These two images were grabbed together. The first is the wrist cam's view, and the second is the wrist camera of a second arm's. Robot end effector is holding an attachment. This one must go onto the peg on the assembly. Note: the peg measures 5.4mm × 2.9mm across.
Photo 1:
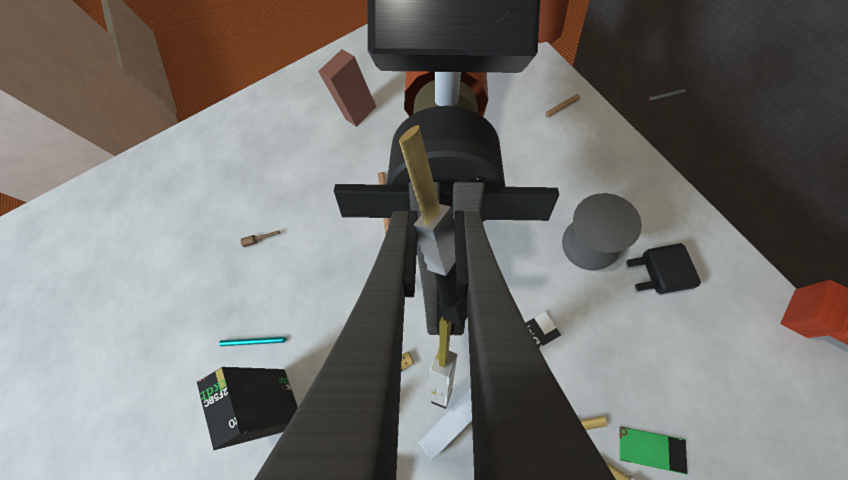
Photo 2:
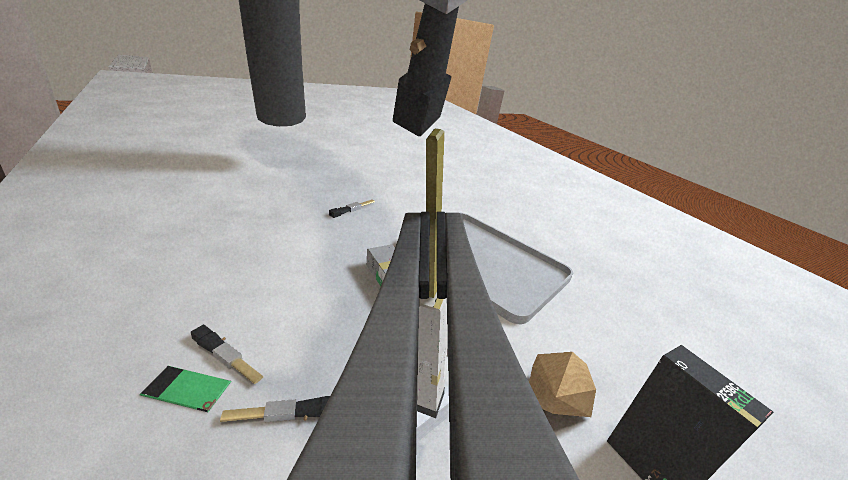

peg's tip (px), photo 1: (446, 316)
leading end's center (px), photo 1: (459, 311)
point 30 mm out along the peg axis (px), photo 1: (448, 278)
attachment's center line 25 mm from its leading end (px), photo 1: (446, 265)
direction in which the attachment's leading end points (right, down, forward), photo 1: [0.21, 0.72, 0.66]
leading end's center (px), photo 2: (416, 119)
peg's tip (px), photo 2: (435, 132)
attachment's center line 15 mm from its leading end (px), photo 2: (429, 61)
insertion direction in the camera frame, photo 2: [-0.01, 0.74, 0.67]
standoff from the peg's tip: 3.5 mm
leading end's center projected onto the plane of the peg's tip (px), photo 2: (417, 132)
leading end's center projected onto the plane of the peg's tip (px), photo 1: (458, 315)

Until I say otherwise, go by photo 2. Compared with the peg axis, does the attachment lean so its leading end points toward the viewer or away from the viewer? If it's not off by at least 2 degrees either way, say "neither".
away

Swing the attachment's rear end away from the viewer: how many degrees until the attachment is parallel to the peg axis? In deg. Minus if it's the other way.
13

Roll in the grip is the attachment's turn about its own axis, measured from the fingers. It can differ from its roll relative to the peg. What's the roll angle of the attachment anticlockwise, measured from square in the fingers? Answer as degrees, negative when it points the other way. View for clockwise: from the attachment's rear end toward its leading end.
-31

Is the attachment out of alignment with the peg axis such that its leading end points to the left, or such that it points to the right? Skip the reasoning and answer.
left

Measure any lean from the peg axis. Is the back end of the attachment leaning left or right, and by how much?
Right, 11°

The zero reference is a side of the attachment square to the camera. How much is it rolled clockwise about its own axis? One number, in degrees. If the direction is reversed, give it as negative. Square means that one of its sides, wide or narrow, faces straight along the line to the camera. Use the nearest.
23

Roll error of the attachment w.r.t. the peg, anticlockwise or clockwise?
clockwise

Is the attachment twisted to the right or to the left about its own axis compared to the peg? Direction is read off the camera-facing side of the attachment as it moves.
left
